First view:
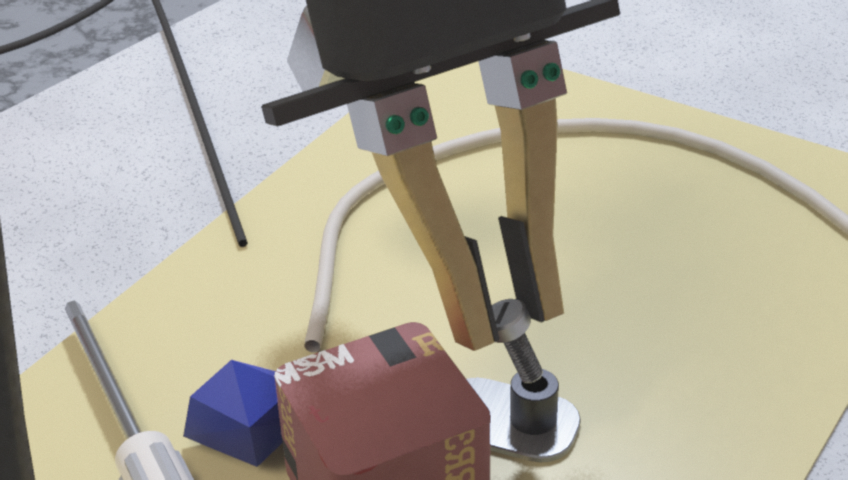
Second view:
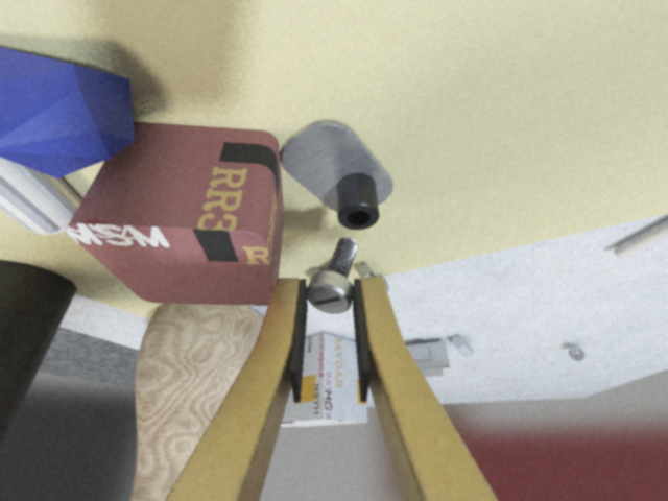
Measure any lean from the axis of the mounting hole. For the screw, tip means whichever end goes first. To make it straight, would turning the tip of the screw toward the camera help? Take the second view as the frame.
Yes

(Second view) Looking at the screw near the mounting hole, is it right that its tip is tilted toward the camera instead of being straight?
No

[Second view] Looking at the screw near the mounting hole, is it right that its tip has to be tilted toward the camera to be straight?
Yes

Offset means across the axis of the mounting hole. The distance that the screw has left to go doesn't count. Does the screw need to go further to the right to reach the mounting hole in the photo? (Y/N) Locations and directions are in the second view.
Y

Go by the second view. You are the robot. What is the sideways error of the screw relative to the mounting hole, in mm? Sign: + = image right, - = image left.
-4.6 mm

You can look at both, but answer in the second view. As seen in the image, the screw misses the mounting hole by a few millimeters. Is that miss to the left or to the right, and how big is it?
To the left, 4.6 mm

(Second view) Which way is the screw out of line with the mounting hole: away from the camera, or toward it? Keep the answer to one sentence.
It is out of line away from the camera.

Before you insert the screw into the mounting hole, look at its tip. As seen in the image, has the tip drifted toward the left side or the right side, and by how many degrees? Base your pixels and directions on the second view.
The right side, 15 degrees

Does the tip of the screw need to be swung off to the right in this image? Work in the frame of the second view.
No.
